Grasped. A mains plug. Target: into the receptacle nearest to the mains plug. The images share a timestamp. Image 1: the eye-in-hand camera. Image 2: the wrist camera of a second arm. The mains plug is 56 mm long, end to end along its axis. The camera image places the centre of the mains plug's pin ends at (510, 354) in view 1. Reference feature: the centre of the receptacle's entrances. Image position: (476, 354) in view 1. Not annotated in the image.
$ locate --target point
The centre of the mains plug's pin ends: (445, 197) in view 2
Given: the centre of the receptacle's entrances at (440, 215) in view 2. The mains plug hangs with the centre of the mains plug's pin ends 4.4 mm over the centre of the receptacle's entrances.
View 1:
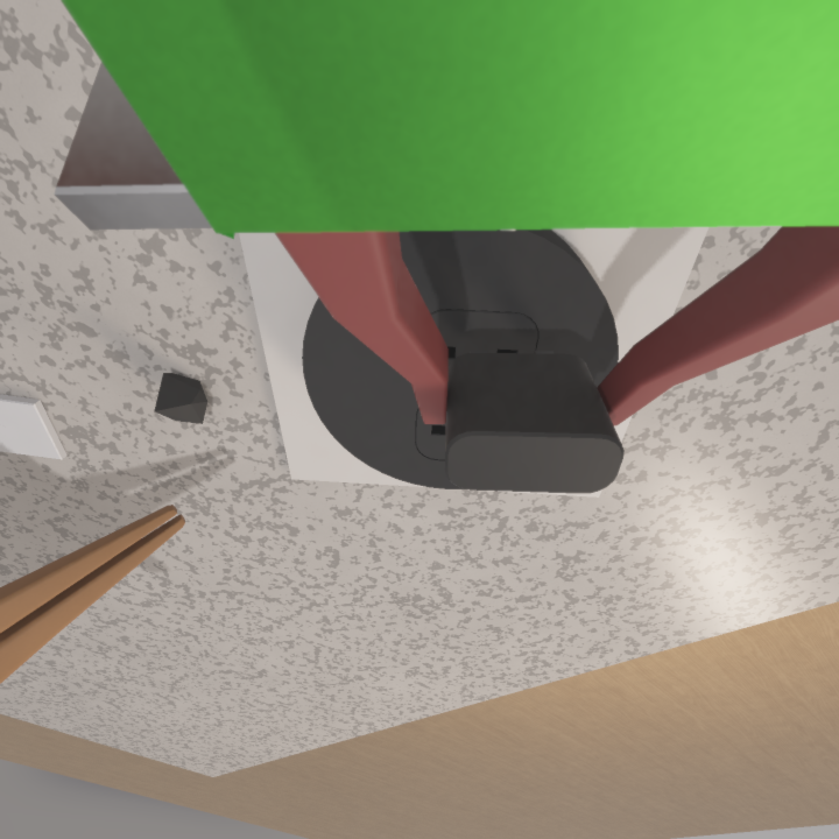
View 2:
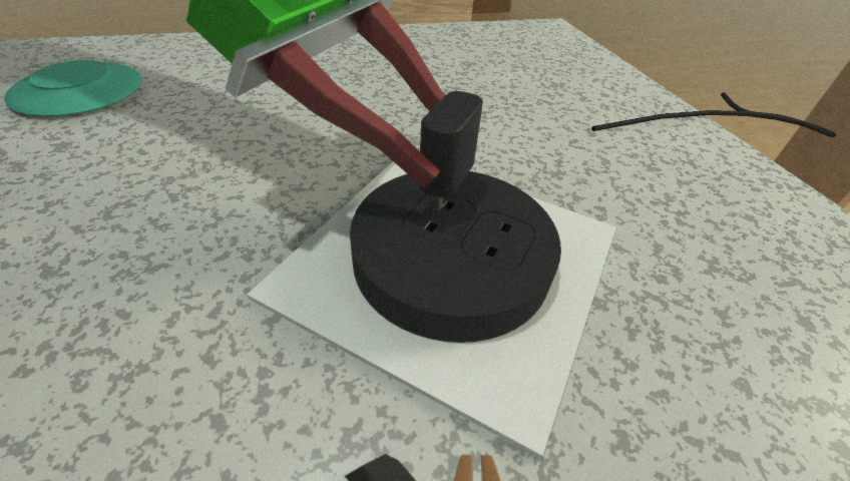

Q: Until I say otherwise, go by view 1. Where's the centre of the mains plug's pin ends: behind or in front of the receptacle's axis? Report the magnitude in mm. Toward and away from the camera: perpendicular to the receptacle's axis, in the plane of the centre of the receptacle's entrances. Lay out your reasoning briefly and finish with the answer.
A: View 1: tip at (510, 354), receptacle at (476, 354)
View 2: tip at (445, 197), receptacle at (440, 215)
Let g be the gap along the axis, d the offset away from view 1's camera, and s the offset to the right in view 1
s ≈ 12.0 mm
In view 1 it looks 1.4 mm out along the axis: 0.5 g + 0.86 d - 0.06 s = 1.4
In view 2 it looks 11.1 mm out along the axis: 0.75 g - 0.1 d + 0.65 s = 11.1
Solving: g = 4.4 mm, d = -0.1 mm
So: in front, 0.1 mm

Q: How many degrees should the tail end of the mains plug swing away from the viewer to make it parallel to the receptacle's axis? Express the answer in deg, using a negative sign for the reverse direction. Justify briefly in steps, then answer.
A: Tip at (510, 354)
50 mm back along its center line: (528, 449)
If it were straight, that would be at (531, 451)
The difference has a component of 1.6 px toward the viewer
At about 2.82 px/mm, that's 1.6 / 2.82 = 0.6 mm
Its tail end leans asin(0.6 / 50) = 1° that way, so its tip points away from the viewer
So: 1

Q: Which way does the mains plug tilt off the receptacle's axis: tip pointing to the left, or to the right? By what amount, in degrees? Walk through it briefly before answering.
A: Tip at (510, 354)
50 mm back along its center line: (528, 449)
If it were straight, that would be at (531, 451)
The difference has a component of 2.1 px to the left
At about 3.93 px/mm, that's 2.1 / 3.93 = 0.5 mm
Its tail end leans asin(0.5 / 50) = 1° that way, so its tip points to the right
So: right, 1 deg

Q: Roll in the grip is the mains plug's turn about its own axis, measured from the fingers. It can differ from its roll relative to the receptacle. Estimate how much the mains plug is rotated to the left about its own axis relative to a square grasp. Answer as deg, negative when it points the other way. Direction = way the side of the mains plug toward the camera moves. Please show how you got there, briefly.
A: Across its tip, its midline runs from (470, 354) to (552, 355)
Square in the fingers, that would run from (470, 354) to (552, 355)
So it's rolled about 0°
So: 0

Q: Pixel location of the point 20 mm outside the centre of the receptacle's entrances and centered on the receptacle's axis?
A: (478, 385)

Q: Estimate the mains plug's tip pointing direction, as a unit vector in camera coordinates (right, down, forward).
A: [0.07, -0.61, 0.79]

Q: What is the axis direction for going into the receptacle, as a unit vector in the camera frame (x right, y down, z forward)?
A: [0.05, -0.62, 0.79]

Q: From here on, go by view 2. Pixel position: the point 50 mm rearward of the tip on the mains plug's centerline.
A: (452, 120)

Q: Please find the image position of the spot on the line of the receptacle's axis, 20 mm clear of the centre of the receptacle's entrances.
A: (443, 188)

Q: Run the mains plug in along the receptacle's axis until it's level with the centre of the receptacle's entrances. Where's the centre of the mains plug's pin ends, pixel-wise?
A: (444, 202)

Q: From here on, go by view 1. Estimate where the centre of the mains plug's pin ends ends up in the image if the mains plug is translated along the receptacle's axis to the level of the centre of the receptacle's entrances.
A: (509, 348)

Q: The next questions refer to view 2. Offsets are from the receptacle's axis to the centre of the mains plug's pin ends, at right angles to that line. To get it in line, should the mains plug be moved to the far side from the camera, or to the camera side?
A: To the camera side, 11.9 mm.

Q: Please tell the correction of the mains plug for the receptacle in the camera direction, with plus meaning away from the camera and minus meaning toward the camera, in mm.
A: -11.9 mm
